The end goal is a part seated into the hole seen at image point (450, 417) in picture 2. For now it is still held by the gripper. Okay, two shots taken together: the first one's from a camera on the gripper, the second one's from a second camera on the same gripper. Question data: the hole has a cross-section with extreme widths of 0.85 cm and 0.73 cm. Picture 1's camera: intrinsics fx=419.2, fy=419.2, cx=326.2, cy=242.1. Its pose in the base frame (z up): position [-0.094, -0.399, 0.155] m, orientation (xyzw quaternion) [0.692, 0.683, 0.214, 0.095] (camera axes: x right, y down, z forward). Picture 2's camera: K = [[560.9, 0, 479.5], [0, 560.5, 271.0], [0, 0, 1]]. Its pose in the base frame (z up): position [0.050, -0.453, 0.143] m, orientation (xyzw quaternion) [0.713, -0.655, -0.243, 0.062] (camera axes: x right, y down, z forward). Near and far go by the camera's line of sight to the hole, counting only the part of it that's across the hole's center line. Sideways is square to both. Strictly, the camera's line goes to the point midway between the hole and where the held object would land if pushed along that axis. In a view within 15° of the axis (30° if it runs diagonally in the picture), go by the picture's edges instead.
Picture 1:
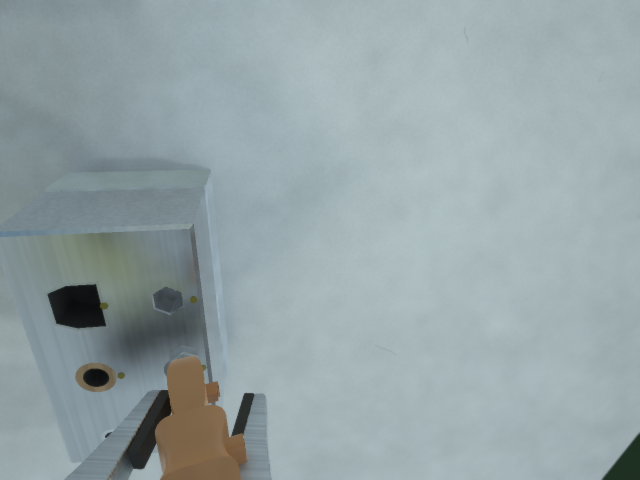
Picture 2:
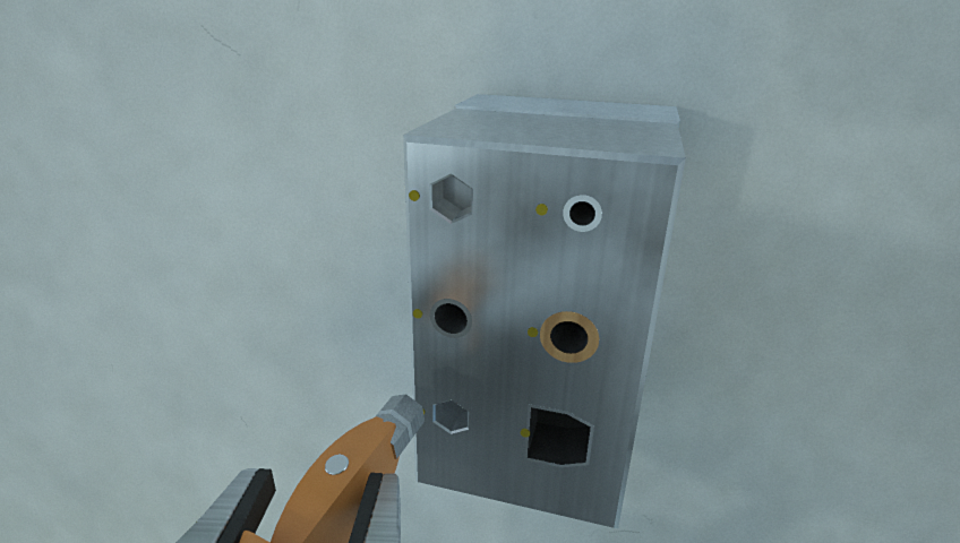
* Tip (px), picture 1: (184, 357)
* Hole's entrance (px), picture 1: (167, 300)
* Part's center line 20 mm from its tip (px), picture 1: (189, 401)
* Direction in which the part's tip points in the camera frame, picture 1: [-0.37, -0.23, 0.90]
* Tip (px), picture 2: (409, 407)
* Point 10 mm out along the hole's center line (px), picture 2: (435, 449)
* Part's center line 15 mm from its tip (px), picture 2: (361, 469)
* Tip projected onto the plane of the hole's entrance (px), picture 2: (429, 373)
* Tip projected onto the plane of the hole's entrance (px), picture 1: (189, 330)
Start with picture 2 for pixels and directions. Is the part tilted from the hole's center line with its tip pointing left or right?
Right
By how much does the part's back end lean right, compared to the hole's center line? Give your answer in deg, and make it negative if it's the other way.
-6.6
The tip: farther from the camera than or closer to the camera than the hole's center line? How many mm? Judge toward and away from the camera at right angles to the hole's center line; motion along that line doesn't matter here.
7.8 mm closer
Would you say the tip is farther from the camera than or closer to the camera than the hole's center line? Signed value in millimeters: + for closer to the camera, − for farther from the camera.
7.8
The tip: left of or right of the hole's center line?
Left
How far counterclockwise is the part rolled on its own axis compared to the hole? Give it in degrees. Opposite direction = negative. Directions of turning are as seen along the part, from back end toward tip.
1.5
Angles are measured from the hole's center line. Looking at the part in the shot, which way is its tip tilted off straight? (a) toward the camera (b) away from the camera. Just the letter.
a
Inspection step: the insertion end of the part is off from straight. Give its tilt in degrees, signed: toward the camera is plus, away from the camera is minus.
14.6°
